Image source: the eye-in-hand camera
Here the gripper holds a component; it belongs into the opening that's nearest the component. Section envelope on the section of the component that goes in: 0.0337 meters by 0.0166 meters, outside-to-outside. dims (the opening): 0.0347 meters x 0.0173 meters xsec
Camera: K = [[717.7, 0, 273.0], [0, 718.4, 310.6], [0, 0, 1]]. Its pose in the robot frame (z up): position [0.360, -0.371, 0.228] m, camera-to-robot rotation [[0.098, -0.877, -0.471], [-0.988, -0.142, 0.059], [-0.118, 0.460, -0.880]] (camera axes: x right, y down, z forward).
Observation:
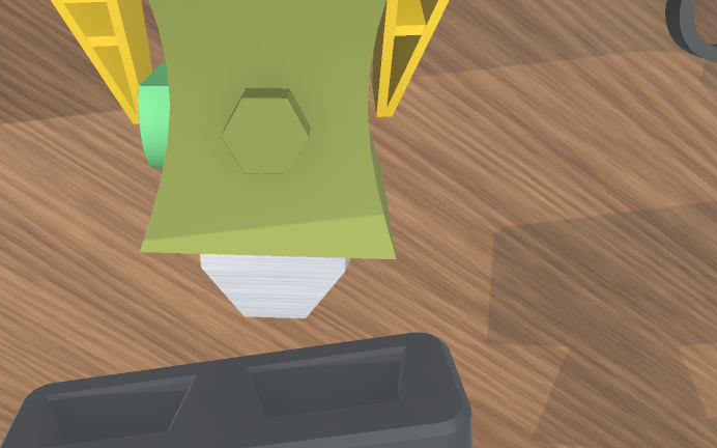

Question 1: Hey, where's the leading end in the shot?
(276,307)

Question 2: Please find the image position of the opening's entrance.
(327,381)

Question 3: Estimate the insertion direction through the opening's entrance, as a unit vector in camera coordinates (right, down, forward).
[0.17, 0.85, 0.50]

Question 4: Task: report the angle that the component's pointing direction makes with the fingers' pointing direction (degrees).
19 deg

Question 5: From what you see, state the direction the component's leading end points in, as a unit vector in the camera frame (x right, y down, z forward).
[0.01, 0.86, 0.51]

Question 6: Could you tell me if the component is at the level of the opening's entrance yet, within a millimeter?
no

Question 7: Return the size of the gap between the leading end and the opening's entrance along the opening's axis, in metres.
0.0202 m

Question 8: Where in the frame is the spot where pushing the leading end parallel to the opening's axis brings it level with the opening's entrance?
(291,387)

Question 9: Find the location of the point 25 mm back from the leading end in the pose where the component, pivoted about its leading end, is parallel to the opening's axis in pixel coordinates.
(253,192)

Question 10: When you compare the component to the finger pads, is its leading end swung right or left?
left

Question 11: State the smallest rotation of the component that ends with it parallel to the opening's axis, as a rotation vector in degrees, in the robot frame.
[0, -1, 9]

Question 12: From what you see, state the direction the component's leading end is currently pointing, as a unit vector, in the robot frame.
[-0.99, -0.10, -0.05]

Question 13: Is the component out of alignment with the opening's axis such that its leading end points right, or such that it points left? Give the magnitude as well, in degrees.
left, 9 deg

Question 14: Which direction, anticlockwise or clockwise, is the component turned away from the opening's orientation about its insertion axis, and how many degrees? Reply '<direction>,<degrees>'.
clockwise,4

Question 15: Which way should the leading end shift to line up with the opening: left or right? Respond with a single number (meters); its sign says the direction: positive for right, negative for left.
+0.0078

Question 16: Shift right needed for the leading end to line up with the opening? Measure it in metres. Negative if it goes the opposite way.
+0.0078

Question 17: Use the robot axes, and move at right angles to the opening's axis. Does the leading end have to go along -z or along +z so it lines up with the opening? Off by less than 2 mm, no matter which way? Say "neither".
neither

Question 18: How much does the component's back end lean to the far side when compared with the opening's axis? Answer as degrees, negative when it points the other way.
-1
